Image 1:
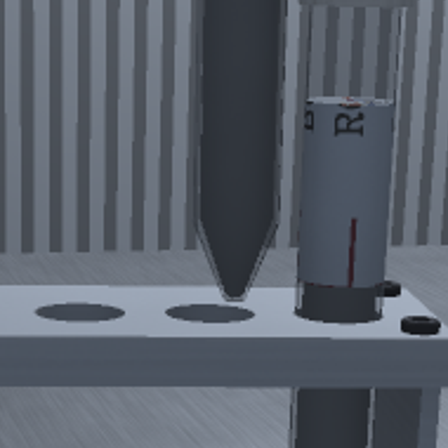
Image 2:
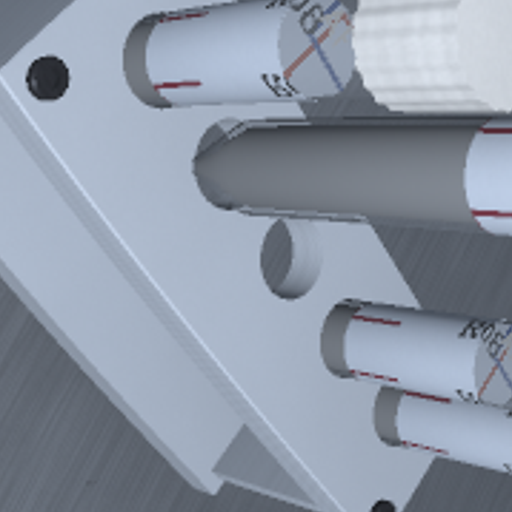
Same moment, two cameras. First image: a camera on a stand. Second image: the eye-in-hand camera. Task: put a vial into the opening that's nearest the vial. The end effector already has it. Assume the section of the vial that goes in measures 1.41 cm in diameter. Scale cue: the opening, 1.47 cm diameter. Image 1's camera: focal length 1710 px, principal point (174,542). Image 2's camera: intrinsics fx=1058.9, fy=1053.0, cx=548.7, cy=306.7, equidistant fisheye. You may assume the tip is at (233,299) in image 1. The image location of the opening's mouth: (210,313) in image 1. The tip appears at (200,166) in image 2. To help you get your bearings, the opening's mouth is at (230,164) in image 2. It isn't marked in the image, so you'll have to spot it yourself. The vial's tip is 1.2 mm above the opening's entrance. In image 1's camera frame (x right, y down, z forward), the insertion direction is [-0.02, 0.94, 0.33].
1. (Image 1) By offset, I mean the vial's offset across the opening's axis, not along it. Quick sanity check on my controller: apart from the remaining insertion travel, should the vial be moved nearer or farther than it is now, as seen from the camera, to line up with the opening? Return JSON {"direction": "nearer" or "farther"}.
{"direction": "nearer"}
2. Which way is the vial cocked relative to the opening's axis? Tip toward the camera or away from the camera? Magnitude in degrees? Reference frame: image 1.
1° away
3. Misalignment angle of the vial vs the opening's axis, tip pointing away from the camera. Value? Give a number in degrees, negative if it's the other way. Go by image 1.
+1
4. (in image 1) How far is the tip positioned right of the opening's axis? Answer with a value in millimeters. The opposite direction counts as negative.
+3.8
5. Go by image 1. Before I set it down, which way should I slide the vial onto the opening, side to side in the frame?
Left
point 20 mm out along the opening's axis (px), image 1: (213,188)
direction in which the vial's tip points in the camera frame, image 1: [-0.02, 0.94, 0.34]
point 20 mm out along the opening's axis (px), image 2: (317,166)
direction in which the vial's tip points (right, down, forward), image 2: [-0.84, -0.10, 0.53]
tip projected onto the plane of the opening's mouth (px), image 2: (195,166)
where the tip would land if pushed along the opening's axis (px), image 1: (233,306)
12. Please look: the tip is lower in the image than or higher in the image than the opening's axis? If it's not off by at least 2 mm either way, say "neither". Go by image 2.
neither
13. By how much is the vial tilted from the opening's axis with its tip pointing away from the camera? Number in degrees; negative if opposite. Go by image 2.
-1
